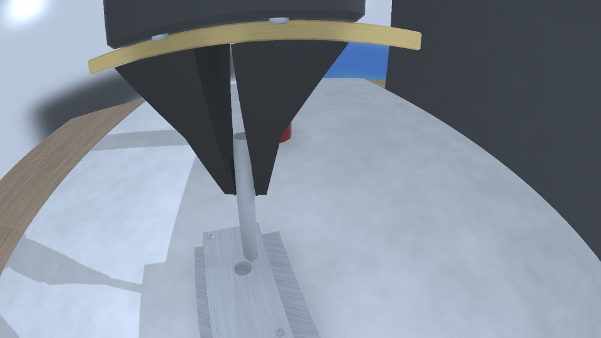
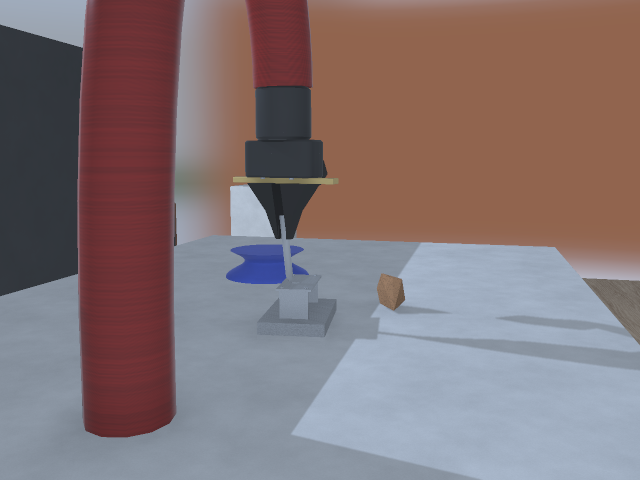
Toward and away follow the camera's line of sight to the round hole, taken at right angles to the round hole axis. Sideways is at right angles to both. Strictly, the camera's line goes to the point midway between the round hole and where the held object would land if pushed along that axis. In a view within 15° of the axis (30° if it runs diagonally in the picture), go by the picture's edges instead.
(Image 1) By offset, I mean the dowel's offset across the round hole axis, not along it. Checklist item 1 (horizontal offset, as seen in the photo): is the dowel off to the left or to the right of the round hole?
Right
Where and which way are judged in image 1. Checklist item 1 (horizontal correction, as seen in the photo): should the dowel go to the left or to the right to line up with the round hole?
Left
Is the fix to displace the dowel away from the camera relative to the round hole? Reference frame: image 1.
No
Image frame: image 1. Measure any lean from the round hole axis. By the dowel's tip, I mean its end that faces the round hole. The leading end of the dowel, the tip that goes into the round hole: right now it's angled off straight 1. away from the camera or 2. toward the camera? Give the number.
2
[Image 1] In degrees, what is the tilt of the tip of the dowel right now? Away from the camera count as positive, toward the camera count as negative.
-2°
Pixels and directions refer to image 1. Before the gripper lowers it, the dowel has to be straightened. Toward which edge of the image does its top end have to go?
Left
